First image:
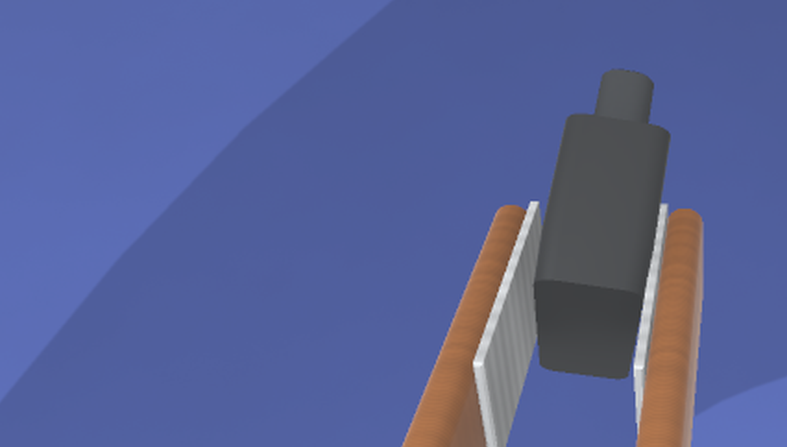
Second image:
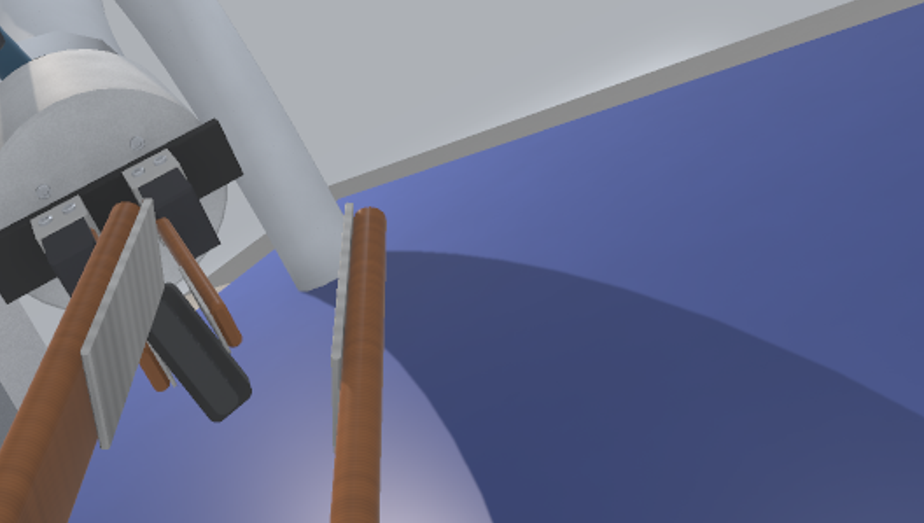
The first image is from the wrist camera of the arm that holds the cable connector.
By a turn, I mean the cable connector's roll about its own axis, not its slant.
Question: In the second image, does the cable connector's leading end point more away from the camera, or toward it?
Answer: Toward
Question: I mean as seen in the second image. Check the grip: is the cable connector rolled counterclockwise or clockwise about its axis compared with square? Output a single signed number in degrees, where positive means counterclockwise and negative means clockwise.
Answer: +8.7
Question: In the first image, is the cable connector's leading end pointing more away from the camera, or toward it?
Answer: Away
